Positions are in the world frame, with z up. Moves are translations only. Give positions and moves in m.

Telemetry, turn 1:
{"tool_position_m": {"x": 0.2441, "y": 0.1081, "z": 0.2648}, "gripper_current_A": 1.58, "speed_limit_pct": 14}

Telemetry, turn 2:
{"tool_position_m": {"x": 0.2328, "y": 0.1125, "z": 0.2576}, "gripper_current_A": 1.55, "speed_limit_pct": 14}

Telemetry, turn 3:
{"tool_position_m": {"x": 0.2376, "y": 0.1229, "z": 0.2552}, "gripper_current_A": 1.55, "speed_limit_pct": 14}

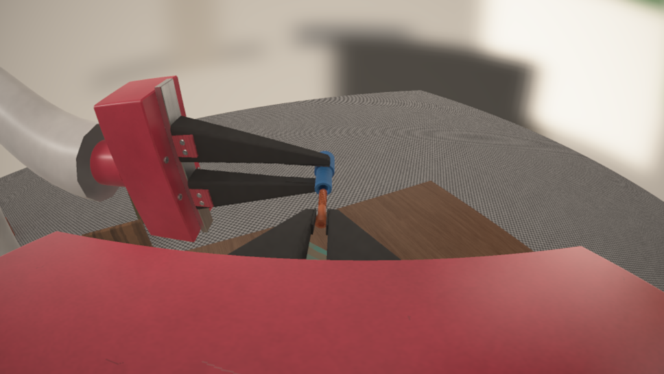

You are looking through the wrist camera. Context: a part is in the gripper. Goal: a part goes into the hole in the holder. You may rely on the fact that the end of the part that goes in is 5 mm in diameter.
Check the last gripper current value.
1.55 A
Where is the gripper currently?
{"x": 0.2376, "y": 0.1229, "z": 0.2552}
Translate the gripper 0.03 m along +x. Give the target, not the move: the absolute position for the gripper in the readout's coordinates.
{"x": 0.2676, "y": 0.1229, "z": 0.2552}
